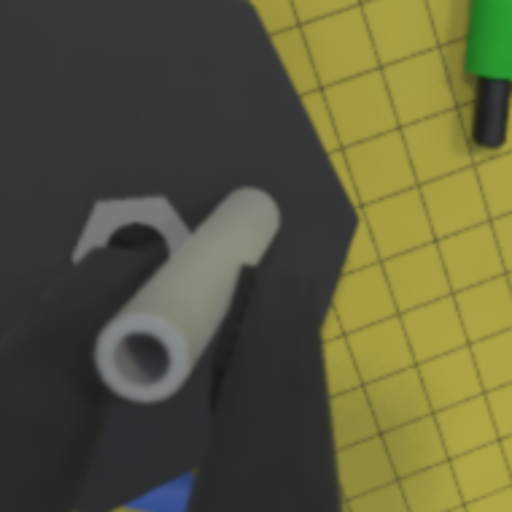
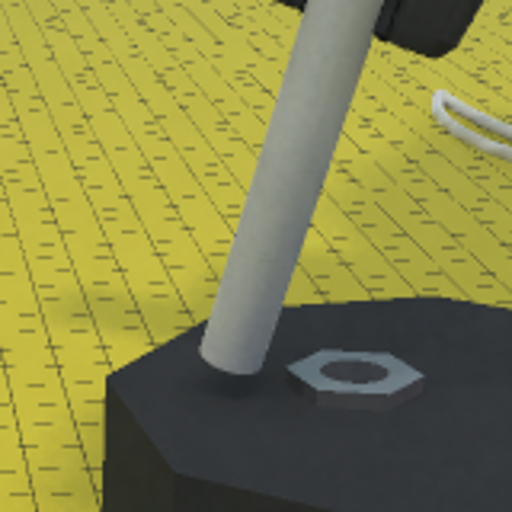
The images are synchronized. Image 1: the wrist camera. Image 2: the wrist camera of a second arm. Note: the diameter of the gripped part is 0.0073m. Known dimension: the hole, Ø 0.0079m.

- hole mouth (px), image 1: (137, 253)
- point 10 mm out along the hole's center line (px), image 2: (364, 282)
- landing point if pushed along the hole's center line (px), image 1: (247, 213)
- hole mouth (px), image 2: (354, 371)

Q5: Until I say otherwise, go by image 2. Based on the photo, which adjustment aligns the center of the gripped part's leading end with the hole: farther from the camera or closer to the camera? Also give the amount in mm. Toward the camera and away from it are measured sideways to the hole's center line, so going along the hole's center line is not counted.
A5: 4 mm farther

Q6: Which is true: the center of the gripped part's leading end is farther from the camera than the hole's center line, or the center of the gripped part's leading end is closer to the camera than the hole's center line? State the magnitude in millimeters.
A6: 4 mm closer
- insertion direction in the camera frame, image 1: [-0.31, -0.43, 0.85]

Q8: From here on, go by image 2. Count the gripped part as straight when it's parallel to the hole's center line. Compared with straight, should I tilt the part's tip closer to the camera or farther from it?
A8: Closer to the camera.

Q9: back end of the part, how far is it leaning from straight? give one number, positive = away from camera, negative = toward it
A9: -7°
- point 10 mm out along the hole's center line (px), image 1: (142, 278)
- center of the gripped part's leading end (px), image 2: (230, 357)
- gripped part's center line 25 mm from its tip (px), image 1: (220, 255)
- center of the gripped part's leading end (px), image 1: (249, 217)
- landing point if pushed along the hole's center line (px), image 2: (229, 375)
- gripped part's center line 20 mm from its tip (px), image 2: (286, 185)

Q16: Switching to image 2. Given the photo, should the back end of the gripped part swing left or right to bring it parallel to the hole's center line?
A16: left

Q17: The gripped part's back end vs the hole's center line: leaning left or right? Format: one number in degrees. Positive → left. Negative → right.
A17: -13

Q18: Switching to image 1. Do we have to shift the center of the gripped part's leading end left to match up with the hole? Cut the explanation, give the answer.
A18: yes

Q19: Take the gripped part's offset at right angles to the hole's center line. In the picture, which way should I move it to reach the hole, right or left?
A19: left
